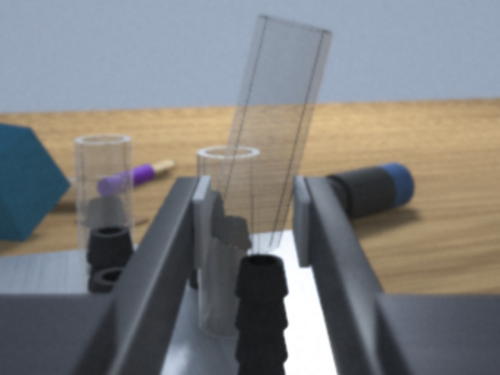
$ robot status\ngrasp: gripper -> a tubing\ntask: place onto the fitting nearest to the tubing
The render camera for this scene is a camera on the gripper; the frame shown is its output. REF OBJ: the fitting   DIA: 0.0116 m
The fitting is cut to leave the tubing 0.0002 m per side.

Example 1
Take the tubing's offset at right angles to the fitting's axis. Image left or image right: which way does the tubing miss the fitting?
Image left
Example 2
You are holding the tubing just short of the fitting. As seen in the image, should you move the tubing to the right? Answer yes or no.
Yes
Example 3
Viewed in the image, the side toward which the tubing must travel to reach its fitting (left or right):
Right
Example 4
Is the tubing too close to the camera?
No.
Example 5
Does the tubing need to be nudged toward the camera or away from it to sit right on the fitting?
Toward it
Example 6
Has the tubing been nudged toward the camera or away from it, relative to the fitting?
Away from it
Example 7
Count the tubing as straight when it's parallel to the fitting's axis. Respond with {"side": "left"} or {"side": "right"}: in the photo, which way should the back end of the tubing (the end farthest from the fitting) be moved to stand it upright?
{"side": "left"}
